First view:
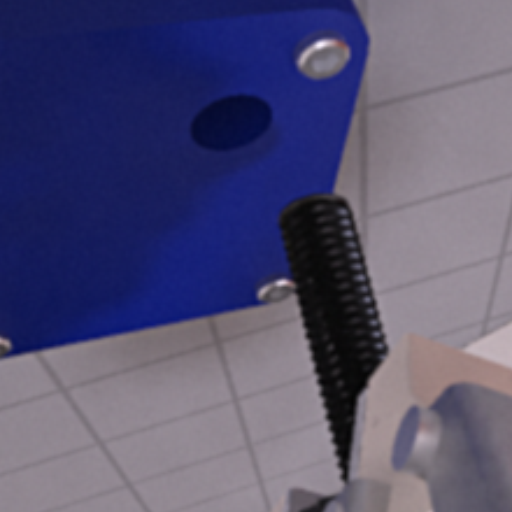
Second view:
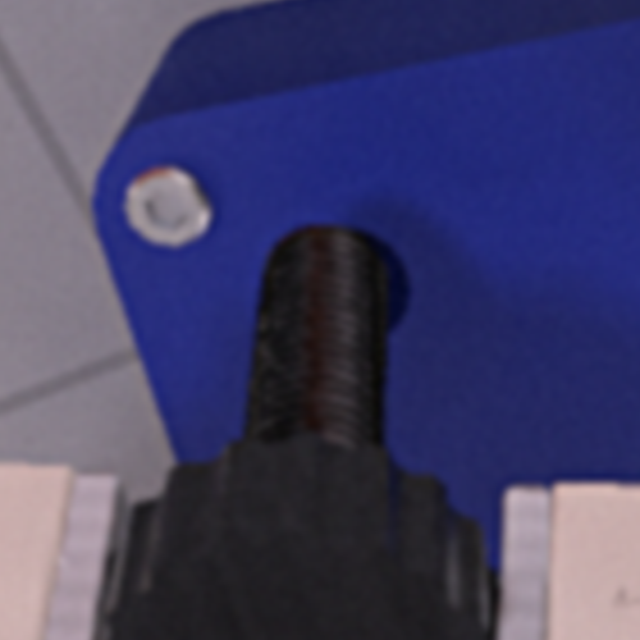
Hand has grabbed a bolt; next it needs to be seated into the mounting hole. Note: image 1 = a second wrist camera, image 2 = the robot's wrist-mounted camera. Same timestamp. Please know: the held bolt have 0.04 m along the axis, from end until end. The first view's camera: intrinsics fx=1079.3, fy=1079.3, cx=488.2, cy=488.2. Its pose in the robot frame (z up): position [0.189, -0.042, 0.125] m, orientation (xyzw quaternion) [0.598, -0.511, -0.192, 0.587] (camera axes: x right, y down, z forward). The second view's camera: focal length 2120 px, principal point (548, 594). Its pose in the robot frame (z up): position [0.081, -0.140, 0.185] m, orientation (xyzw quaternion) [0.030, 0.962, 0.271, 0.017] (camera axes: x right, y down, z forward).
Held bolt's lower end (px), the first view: (314, 212)
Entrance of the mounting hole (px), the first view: (232, 123)
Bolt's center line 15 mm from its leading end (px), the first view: (346, 341)
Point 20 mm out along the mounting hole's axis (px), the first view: (294, 287)
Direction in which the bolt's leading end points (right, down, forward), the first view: [-0.26, -0.94, 0.24]
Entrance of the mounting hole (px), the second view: (344, 288)
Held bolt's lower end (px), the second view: (325, 278)
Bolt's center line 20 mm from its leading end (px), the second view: (313, 458)
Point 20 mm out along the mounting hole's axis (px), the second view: (311, 424)
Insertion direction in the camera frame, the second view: [0.02, -0.52, 0.85]
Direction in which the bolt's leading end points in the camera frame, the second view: [-0.05, -0.60, 0.80]
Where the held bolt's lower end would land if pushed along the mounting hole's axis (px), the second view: (343, 210)
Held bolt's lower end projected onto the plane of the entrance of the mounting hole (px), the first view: (279, 125)
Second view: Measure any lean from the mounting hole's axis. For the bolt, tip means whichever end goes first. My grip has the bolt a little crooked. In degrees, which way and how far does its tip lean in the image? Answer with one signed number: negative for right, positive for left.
5°
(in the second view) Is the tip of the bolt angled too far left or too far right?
Too far left
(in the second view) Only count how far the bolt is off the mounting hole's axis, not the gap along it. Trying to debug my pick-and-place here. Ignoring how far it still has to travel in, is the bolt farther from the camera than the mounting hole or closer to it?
Closer
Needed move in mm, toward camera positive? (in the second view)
-5.3 mm
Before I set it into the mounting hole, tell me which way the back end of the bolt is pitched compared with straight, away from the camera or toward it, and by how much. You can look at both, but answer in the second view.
Away from the camera by 4°
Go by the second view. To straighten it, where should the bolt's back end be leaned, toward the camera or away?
It should be leaned toward the camera.
